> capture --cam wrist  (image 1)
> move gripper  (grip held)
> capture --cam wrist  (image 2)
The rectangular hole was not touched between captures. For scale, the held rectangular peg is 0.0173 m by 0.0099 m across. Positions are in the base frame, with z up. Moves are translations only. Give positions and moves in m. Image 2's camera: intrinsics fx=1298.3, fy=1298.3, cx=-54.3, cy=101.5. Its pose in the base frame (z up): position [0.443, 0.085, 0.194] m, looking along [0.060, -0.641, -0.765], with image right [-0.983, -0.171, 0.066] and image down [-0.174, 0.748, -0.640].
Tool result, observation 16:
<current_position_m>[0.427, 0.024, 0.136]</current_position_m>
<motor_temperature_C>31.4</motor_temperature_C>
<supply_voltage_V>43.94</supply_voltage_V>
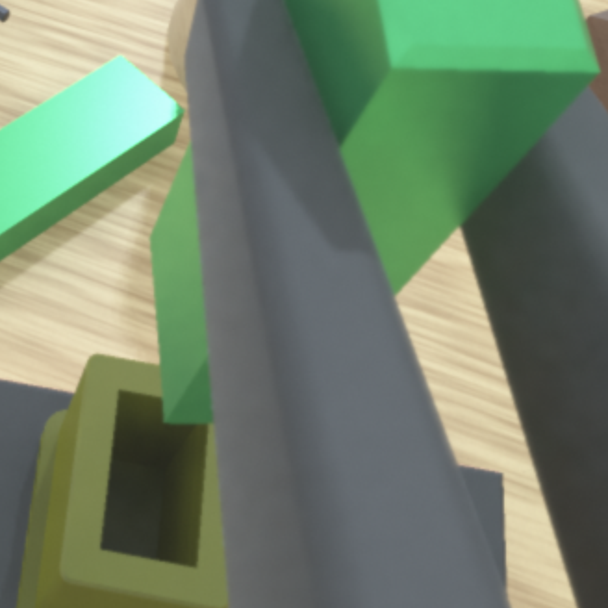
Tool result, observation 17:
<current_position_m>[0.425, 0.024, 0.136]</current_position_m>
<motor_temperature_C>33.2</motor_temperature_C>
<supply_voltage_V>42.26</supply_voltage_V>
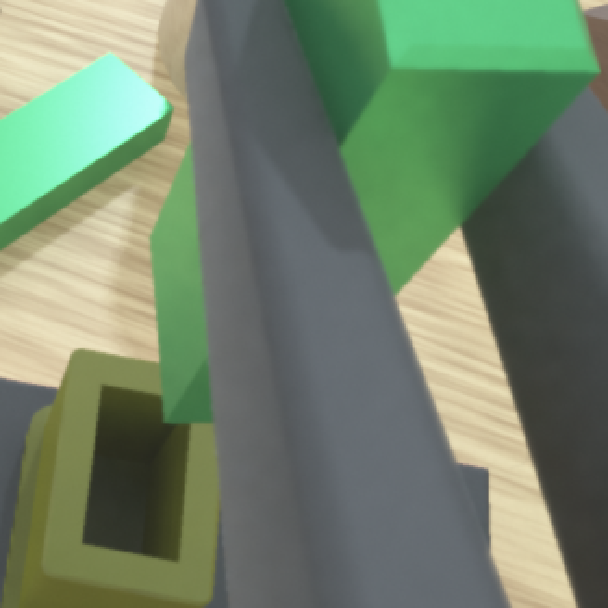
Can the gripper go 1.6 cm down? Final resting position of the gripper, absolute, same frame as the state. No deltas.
[0.425, 0.024, 0.120]
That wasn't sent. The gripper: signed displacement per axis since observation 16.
[-0.002, 0.000, 0.000]
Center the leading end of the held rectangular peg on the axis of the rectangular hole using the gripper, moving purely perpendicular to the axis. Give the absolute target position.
[0.425, 0.028, 0.135]
